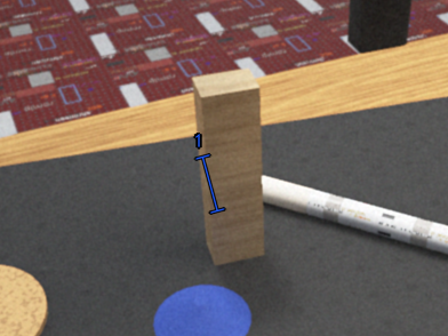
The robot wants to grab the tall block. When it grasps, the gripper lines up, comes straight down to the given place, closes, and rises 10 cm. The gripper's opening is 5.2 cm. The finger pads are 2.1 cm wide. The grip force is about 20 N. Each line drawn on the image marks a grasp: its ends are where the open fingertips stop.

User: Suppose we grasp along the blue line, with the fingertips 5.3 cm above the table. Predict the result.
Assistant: It's held firmly, and lifts cleanly.
